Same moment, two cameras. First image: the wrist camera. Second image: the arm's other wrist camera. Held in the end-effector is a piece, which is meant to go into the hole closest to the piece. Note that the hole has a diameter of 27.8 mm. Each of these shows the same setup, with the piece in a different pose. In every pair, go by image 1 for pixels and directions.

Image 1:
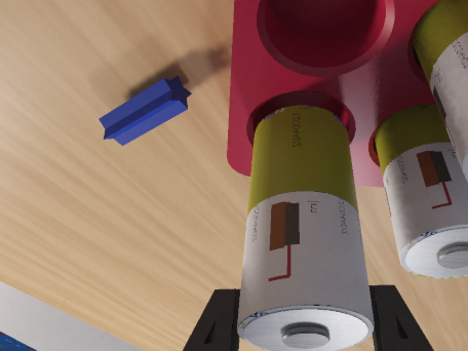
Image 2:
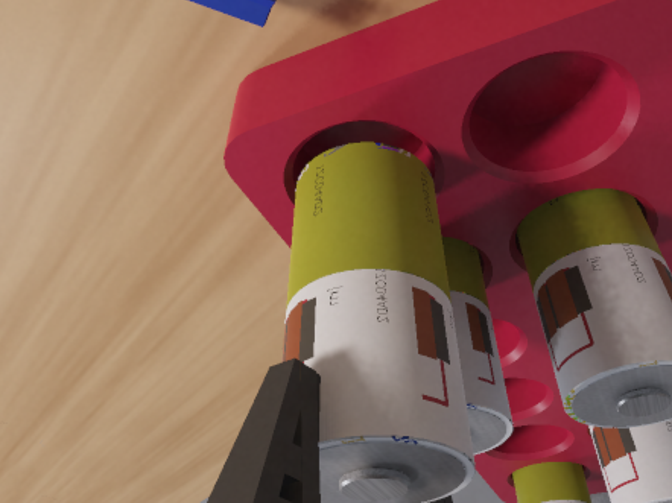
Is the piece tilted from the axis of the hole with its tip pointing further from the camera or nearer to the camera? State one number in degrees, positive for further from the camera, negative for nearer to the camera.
0
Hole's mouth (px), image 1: (301, 131)
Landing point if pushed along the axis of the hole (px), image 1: (301, 131)
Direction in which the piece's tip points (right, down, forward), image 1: [-0.01, -0.68, 0.73]

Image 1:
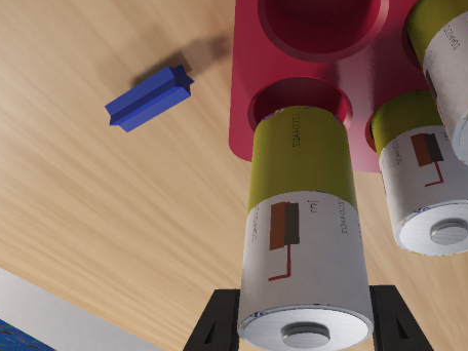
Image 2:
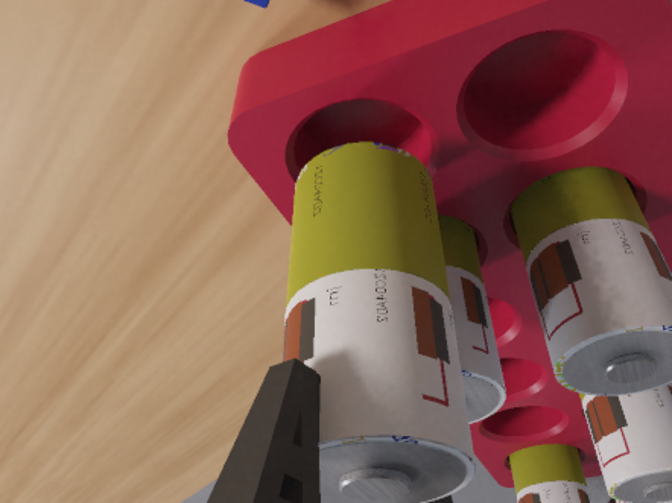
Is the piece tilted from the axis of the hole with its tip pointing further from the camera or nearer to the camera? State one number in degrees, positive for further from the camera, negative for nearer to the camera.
0
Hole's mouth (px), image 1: (300, 116)
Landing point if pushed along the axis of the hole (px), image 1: (300, 116)
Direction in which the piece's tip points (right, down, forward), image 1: [-0.02, -0.68, 0.74]
